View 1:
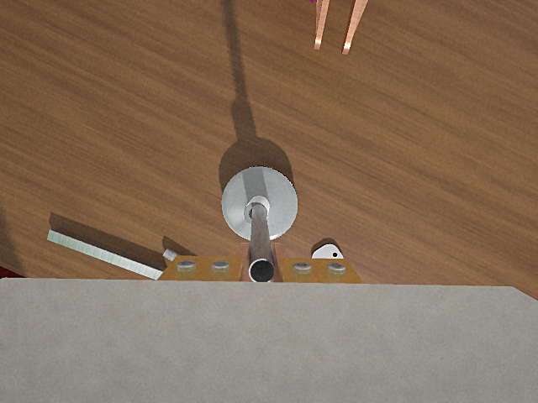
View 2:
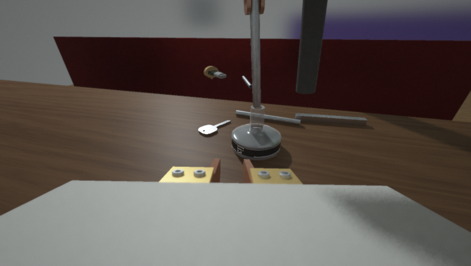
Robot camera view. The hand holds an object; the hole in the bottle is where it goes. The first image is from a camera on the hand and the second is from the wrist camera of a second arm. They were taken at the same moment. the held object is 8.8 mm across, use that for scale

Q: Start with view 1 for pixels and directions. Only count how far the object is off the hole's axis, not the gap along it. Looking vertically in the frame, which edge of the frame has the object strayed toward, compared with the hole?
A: The top edge
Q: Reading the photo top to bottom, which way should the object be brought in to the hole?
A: Toward the bottom
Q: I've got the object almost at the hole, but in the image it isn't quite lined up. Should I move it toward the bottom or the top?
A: bottom
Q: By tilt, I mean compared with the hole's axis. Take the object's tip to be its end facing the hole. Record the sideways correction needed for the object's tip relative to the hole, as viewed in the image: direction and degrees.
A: Right, 5°
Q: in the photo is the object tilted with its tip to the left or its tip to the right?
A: left
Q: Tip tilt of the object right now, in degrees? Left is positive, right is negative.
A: +5°
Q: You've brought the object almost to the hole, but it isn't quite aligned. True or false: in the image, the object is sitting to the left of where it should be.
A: False
